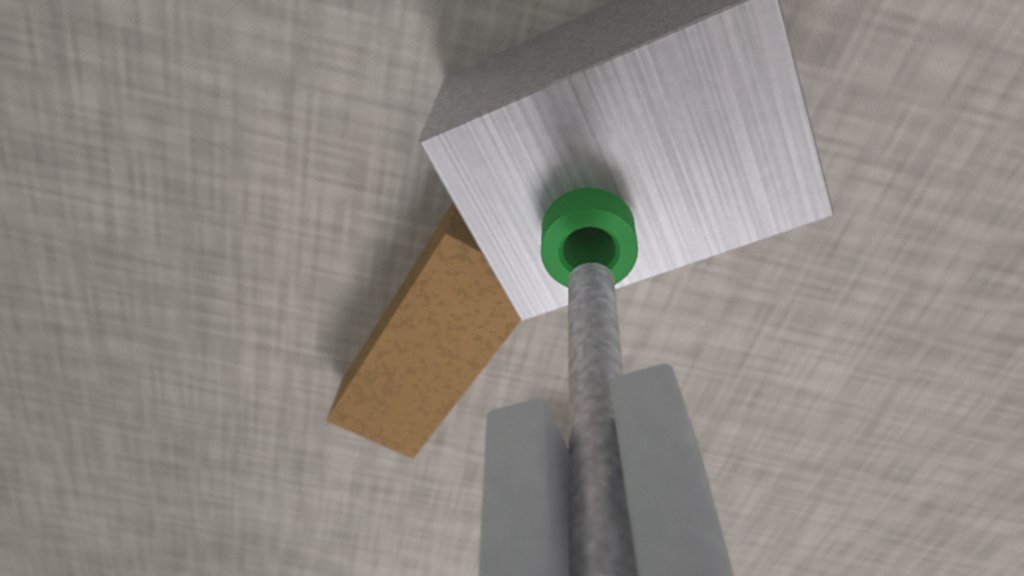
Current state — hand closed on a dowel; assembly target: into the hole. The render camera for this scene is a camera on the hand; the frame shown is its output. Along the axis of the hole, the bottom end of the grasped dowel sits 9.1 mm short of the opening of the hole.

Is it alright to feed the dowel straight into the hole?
Yes. It's lined up and straight, so slide it straight in.
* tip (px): [591, 282]
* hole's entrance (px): [589, 251]
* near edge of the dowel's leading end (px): [590, 262]
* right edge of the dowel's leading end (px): [614, 281]
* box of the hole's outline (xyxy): [562, 228, 616, 274]
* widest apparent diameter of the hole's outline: 54 px
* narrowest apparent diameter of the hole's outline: 45 px
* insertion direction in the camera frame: [0.05, -0.57, 0.82]
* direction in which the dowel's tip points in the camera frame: [0.05, -0.57, 0.82]
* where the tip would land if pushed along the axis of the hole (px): [589, 252]
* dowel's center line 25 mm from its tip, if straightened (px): [596, 387]
